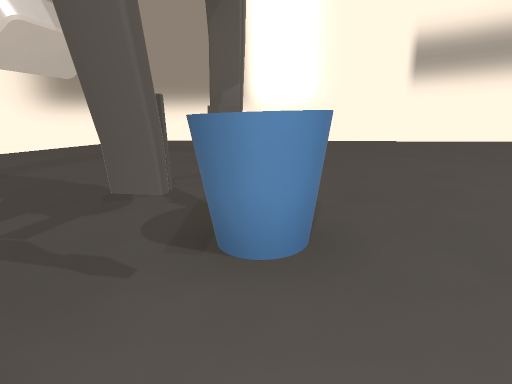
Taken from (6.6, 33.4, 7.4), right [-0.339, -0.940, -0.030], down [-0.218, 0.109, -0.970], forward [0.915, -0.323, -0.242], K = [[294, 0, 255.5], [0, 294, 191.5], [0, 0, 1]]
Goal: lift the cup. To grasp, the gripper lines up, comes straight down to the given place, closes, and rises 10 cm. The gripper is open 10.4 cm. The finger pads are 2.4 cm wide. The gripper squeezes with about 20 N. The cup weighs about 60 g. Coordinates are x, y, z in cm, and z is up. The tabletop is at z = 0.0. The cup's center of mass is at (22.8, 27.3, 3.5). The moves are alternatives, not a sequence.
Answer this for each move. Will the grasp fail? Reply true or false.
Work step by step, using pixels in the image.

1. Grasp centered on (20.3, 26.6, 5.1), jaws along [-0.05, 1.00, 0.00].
Open fingertips: (189, 172) and (368, 155)
Their height above the table: 5.1 cm
Way in: clear.
The fingers overlap it by 2.6 cm from their tips.
Width at the pads: 7.4 cm
Once gripped, the pads press on it about 20° from head-on.
Weight: about 60 g
Center of mass: (261, 184), 2.8 cm horizontally from the middle of where it's gripped
The pads can hold that.
Answer: false

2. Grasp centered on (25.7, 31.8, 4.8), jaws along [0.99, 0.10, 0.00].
Open fingertips: (164, 154) and (199, 175)
Their height above the table: 4.8 cm
Way in: a finger hits the cup at (208, 114).
Answer: true

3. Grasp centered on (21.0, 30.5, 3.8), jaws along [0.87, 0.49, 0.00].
Open fingertips: (159, 181) and (302, 210)
Their height above the table: 3.8 cm
Way in: clear.
The fingers overlap it by 3.9 cm from their tips.
They meet a corner or a slope.
That's too steep for friction to hold.
Answer: true

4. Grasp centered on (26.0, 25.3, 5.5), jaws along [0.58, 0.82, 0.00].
Open fingertips: (203, 146) and (347, 145)
Their height above the table: 5.5 cm
Way in: clear.
The fingers overlap it by 2.2 cm from their tips.
They meet a corner or a slope.
That's too steep for friction to hold.
Answer: true

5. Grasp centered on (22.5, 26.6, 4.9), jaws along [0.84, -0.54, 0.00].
Open fingertips: (253, 178) and (284, 151)
Their height above the table: 4.9 cm
Way in: clear.
The fingers overlap it by 2.8 cm from their tips.
Width at the pads: 8.0 cm
Once gripped, the pads press on it head-on.
Weight: about 60 g
Center of mass: (261, 184), 0.8 cm horizontally from the middle of where it's gripped
The pads can hold that.
Answer: false

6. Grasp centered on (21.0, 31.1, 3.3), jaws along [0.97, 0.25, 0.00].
Open fingertips: (170, 186) and (264, 234)
Their height above the table: 3.3 cm
Way in: clear.
The fingers overlap it by 4.4 cm from their tips.
They meet a corner or a slope.
That's too steep for friction to hold.
Answer: true
